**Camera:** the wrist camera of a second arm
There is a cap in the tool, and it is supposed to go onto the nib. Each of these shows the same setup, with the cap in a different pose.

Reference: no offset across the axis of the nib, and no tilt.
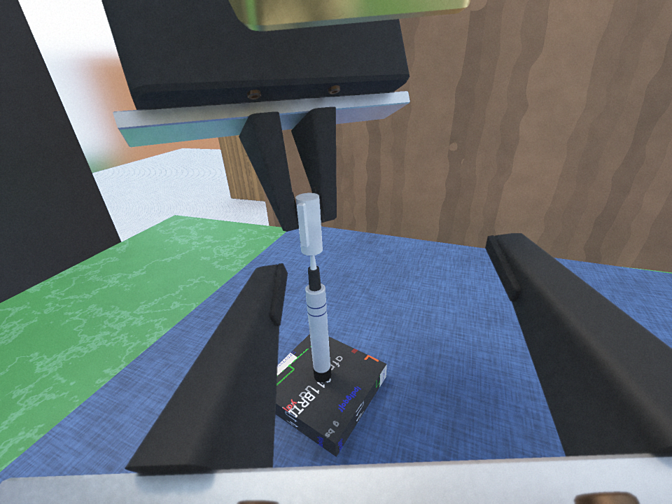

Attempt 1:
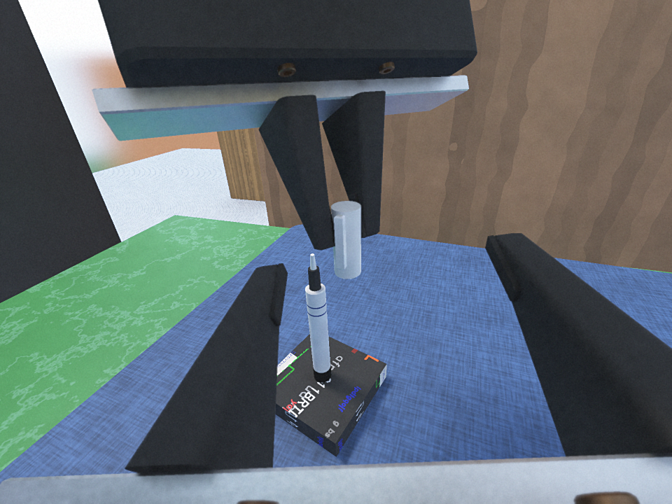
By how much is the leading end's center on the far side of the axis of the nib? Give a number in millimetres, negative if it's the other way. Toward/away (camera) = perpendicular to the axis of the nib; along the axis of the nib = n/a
-31.1

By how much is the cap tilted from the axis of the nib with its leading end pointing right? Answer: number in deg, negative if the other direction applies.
0
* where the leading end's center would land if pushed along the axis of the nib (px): x=348, y=289

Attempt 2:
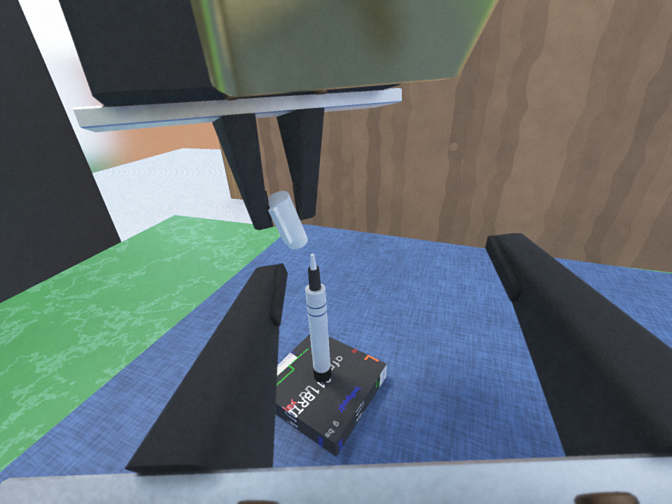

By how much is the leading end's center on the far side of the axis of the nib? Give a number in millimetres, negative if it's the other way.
7.3

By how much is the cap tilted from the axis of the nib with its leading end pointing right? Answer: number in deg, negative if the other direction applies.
14
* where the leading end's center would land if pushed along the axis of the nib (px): x=298, y=249

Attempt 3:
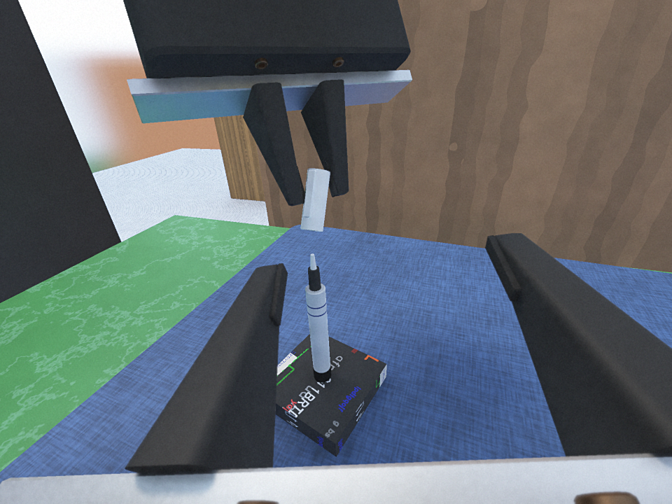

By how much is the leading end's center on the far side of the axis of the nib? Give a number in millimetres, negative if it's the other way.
-1.4

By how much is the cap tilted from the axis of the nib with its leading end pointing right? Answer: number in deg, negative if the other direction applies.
-12
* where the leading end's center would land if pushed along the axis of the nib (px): x=313, y=256

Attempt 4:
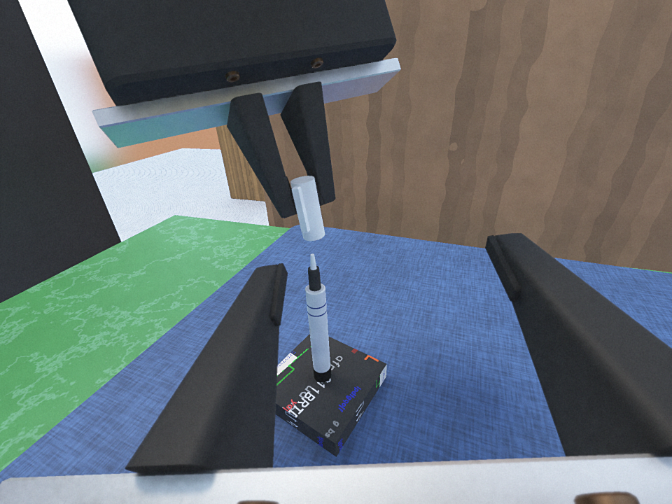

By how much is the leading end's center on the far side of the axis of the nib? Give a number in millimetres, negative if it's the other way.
-0.8

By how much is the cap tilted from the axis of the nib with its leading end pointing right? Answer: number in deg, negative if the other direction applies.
7
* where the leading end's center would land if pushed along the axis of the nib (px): x=315, y=255

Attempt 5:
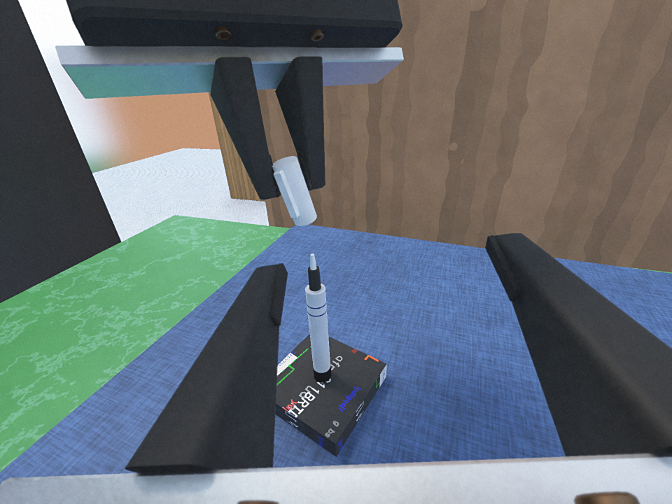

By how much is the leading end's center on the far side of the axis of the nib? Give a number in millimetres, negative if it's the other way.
-4.1

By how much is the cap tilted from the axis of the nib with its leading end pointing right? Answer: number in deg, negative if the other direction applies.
13
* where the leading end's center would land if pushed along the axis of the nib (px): x=309, y=259

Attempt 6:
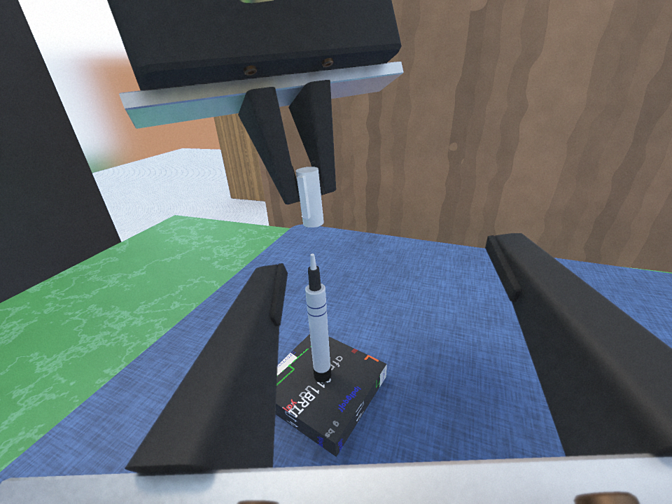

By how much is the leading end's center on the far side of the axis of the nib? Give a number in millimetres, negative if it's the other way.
12.5

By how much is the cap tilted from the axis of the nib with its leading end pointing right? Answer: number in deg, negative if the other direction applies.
2
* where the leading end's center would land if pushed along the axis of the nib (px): x=315, y=243

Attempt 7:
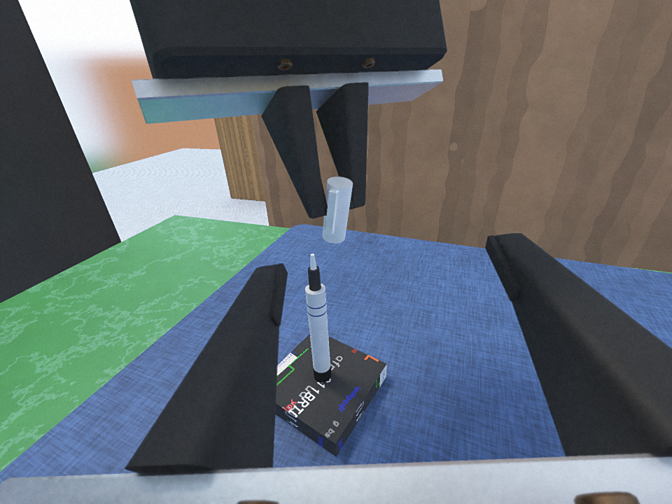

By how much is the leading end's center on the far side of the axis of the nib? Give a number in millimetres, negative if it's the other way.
-5.0

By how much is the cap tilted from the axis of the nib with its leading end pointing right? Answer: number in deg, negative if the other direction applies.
-7
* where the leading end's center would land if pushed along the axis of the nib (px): x=334, y=258
